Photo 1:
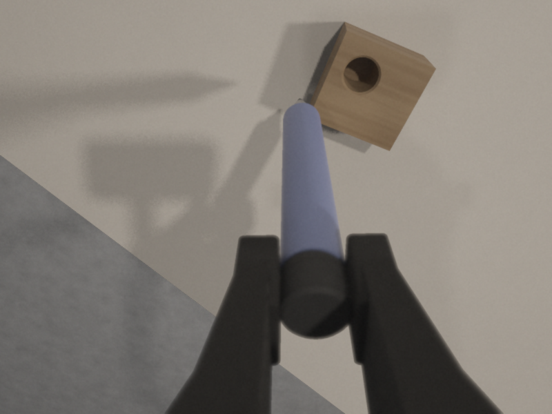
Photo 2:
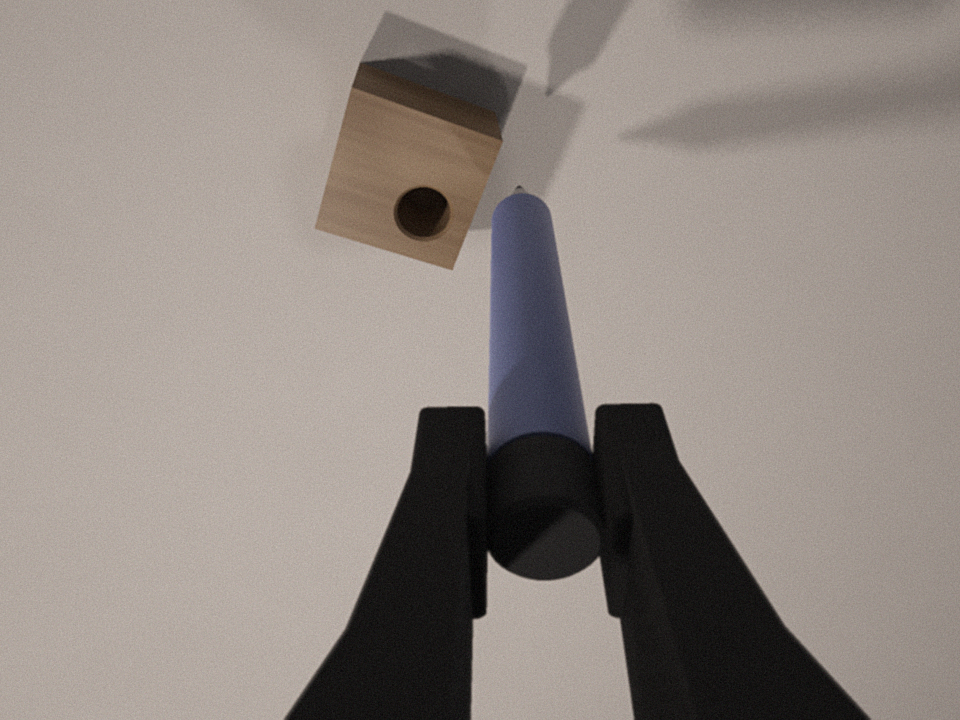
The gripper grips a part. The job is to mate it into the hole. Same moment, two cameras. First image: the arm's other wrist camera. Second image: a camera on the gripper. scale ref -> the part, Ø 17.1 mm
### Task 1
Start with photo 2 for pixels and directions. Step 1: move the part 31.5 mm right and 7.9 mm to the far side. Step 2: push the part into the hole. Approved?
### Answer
Not yet. That move goes the wrong way. Tilt the part's tail end 4.3 degrees right and 2.8 degrees to the far side, pivoting on its leading end. Move the part 31.5 mm left and 7.9 mm to the far side. Then guide it straight in.
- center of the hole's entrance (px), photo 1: (361, 75)
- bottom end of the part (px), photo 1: (299, 99)
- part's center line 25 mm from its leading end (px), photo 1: (301, 117)
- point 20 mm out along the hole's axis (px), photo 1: (364, 86)
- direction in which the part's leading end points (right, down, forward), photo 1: [0.02, -0.54, 0.84]
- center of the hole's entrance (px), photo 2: (423, 213)
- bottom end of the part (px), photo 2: (519, 188)
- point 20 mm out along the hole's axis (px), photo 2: (423, 240)
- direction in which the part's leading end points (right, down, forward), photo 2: [0.02, -0.54, 0.84]
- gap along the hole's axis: 7.6 mm
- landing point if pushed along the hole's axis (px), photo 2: (516, 179)
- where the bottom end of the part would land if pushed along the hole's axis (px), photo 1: (300, 95)
